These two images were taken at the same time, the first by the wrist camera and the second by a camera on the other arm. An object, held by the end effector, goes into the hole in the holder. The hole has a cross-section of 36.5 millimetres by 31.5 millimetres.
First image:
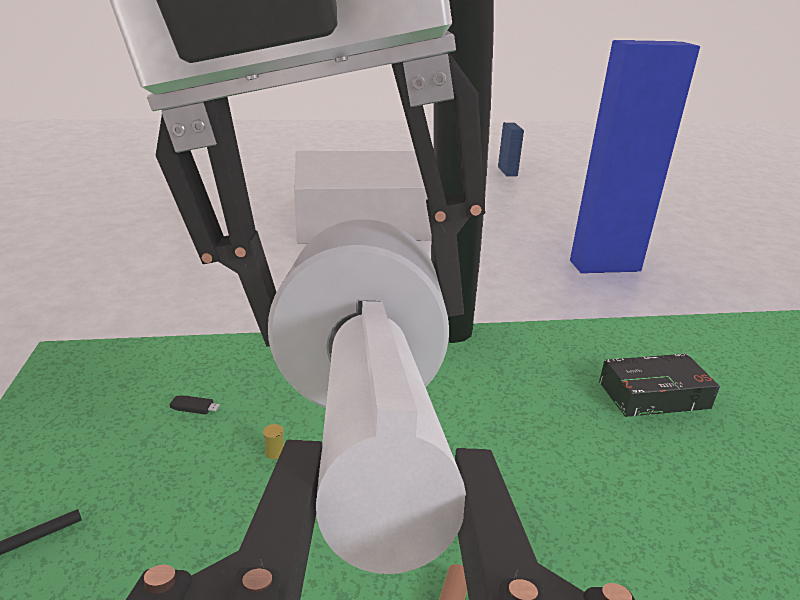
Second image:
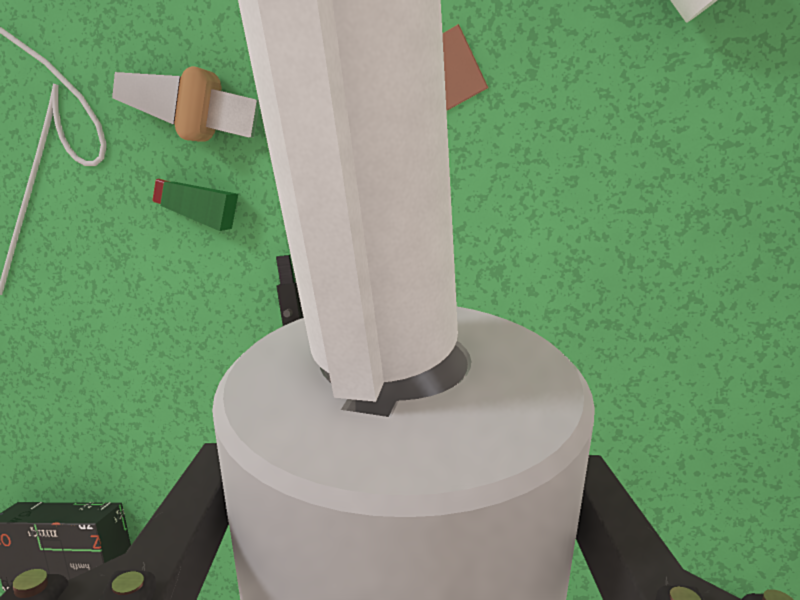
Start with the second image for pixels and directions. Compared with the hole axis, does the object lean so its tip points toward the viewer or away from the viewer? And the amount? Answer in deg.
away, 7°
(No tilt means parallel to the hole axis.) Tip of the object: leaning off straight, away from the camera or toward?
Away
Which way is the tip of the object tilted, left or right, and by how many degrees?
Right, 5 degrees
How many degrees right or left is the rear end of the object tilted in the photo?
5° left.
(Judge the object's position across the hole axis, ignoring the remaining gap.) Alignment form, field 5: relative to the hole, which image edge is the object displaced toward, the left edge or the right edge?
Left edge
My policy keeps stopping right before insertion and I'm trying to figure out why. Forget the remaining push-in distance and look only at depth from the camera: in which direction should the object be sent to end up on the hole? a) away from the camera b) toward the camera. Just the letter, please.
a
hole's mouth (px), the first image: (365, 348)
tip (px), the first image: (369, 350)
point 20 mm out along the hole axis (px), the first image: (363, 367)
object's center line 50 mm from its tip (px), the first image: (375, 387)
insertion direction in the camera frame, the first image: [-0.02, -0.30, 0.95]
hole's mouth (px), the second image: (395, 358)
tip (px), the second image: (383, 335)
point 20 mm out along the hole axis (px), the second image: (395, 272)
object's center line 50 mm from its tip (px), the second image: (352, 92)
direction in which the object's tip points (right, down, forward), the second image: [0.09, 0.85, 0.51]
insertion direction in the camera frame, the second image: [0.00, 0.91, 0.41]
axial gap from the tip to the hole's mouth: 6 mm
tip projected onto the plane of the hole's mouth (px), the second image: (384, 361)
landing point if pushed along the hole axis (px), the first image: (370, 344)
